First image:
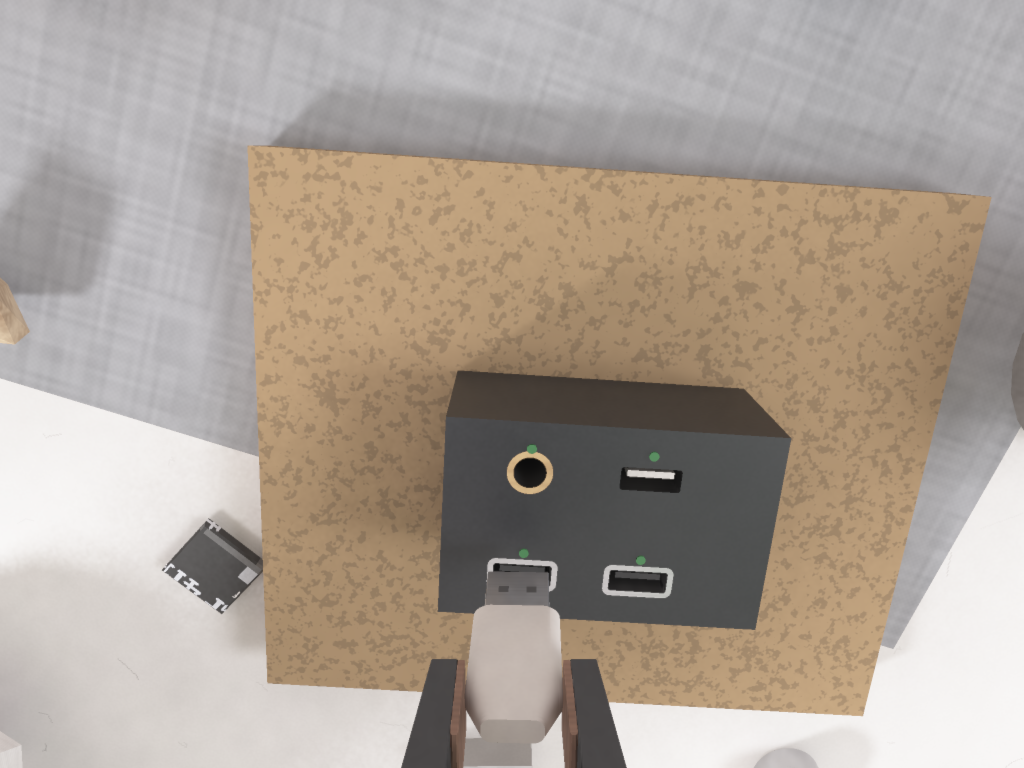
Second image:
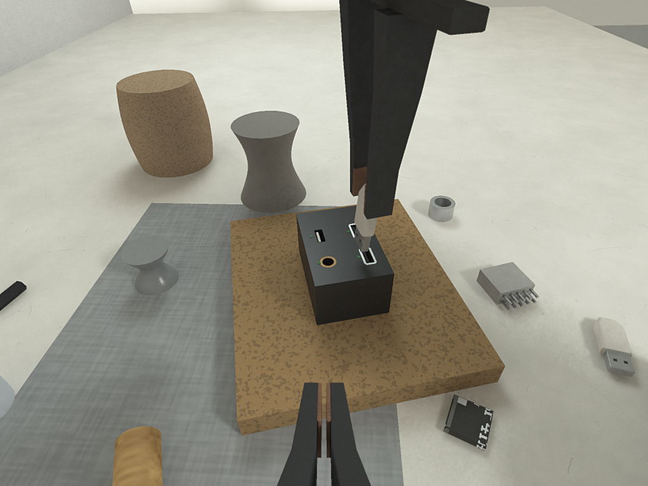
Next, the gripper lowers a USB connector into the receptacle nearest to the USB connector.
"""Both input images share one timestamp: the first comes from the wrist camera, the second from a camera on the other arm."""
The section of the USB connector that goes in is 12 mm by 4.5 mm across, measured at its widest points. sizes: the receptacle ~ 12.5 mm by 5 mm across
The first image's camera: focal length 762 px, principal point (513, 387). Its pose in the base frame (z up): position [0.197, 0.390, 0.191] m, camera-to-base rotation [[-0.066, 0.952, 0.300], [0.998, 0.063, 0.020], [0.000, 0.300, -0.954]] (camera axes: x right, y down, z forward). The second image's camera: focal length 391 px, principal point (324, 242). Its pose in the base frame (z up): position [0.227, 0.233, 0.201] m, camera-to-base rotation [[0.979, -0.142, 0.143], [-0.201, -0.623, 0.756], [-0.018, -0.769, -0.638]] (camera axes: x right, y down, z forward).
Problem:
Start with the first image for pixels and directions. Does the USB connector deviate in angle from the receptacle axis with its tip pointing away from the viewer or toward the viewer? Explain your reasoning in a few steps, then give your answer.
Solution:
If it were straight, the USB connector would be seen about 32° from end-on
It's seen about 37° from end-on
Its rear end leans 37 - 32 = 5° away from the viewer, so its tip points toward the viewer
So: toward
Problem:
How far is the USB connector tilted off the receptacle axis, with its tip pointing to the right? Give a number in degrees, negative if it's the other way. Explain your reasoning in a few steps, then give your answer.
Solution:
Tip at (518, 580)
30 mm back along its center line: (513, 694)
If it were straight, that would be at (519, 681)
The difference has a component of 5.4 px to the left
At about 6.19 px/mm, that's 5.4 / 6.19 = 0.9 mm
Its rear end leans asin(0.9 / 30) = 2° that way, so its tip points to the right
So: 2
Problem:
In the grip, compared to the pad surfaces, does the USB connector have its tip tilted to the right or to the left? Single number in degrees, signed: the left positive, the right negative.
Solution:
-2
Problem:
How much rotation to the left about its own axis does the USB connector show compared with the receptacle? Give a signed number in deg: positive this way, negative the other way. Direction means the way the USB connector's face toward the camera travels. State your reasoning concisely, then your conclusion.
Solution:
Across its tip, its midline runs from (488, 580) to (548, 581)
Matched to the receptacle, that would run from (488, 578) to (548, 582)
So it's rolled about 4° to the left
So: 4
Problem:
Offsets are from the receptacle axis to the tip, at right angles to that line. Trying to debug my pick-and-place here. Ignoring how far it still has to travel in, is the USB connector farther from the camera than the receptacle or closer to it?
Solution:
Closer
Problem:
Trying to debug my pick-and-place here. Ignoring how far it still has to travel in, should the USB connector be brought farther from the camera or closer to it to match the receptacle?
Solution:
Farther
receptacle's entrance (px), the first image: (521, 574)
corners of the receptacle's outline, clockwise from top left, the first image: (493, 562), (552, 566), (550, 586), (492, 583)
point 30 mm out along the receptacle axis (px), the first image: (523, 666)
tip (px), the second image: (361, 245)
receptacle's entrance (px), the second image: (367, 255)
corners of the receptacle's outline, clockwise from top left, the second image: (360, 249), (368, 248), (374, 262), (366, 263)
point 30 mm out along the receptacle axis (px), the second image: (370, 214)
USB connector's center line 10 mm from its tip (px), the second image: (363, 231)
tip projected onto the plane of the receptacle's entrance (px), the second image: (360, 258)
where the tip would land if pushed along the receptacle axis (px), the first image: (517, 554)
